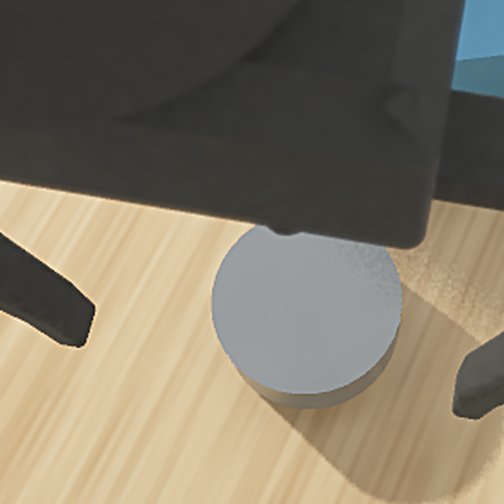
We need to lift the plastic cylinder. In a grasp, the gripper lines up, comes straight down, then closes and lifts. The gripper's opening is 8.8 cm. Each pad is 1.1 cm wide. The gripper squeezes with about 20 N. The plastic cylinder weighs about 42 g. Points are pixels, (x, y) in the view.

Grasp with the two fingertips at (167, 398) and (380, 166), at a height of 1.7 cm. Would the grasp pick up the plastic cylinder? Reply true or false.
true
